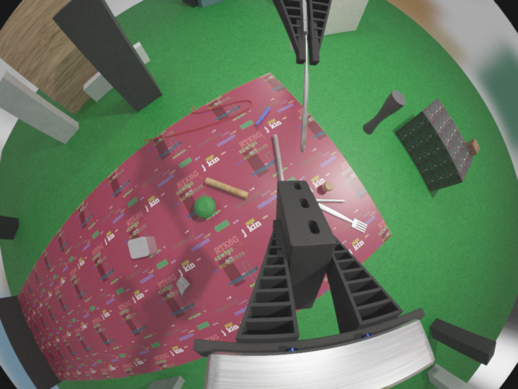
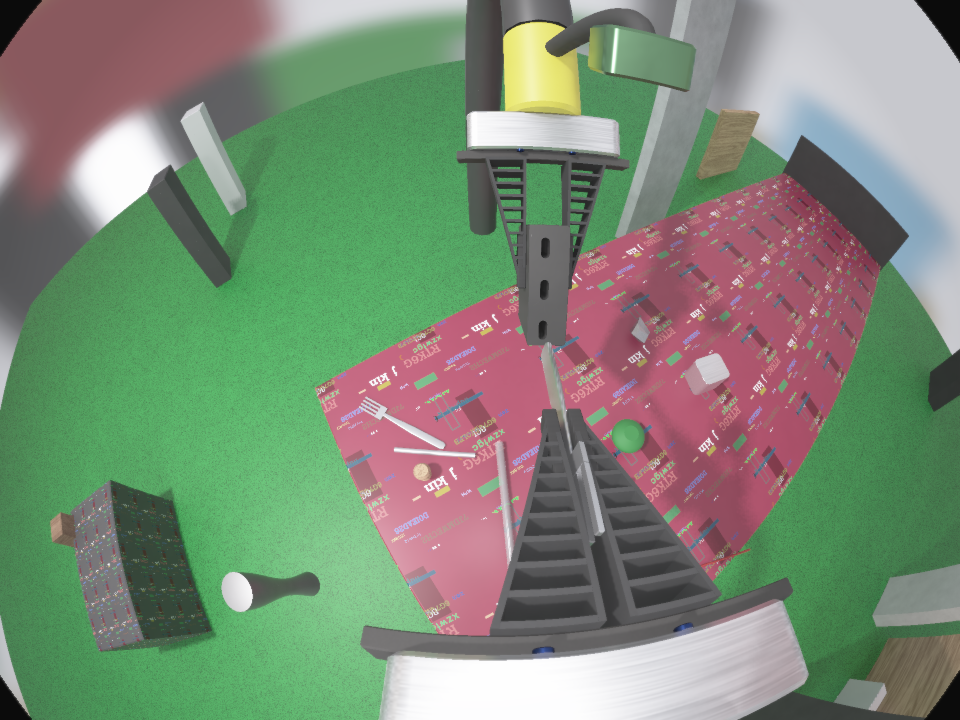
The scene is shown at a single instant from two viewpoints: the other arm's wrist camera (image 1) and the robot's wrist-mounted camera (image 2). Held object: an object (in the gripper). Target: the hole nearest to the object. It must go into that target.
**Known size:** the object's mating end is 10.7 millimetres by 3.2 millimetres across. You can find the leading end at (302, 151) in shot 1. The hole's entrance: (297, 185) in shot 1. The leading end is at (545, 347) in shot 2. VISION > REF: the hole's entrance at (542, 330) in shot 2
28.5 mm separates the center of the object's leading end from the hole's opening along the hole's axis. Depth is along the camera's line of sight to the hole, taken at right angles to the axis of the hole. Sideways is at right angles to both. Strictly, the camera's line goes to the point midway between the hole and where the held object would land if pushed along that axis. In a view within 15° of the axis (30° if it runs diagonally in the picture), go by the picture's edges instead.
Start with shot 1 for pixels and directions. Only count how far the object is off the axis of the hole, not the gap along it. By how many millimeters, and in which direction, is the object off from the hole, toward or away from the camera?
2.3 mm away from the camera

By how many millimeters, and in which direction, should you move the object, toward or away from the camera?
2.3 mm toward the camera

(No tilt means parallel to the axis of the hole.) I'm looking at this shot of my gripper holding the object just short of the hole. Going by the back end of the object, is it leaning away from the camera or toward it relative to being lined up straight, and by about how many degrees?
Away from the camera, 6°

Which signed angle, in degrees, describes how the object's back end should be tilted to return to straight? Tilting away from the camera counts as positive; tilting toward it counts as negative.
-6°

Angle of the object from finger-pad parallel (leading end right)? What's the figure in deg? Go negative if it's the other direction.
-2

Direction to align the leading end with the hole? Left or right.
Left

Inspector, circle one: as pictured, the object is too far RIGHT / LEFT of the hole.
Right

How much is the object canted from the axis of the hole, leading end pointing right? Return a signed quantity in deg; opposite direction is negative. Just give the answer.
-1

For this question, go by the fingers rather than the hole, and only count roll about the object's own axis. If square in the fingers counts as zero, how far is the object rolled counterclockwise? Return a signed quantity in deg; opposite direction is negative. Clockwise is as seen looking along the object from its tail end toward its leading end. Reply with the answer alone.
-18

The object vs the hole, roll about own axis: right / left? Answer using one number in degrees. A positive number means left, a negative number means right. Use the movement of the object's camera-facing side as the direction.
18
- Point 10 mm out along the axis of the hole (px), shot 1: (298, 174)
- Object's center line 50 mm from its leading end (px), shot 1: (305, 87)
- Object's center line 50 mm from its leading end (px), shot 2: (556, 394)
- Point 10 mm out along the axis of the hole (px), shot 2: (545, 334)
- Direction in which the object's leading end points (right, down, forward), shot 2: [0.07, -0.48, 0.88]
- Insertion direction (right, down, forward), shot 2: [0.03, -0.38, 0.92]
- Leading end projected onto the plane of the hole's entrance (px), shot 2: (538, 332)
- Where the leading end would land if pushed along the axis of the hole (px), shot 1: (299, 184)

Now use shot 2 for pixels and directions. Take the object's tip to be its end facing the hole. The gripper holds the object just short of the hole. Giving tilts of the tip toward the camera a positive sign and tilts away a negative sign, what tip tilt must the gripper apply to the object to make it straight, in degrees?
-4°

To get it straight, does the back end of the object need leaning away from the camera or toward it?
Toward the camera
